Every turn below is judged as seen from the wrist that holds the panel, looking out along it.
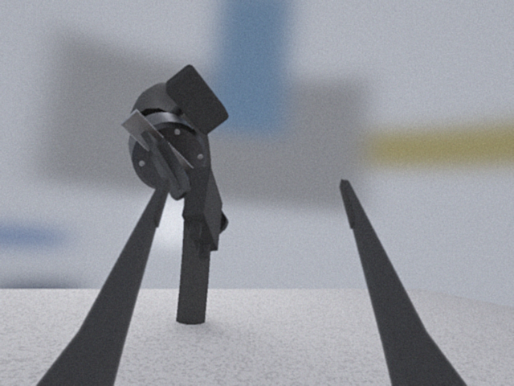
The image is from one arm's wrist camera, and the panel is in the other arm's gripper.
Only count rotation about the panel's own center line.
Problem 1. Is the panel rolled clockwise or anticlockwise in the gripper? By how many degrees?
Anticlockwise, 24°
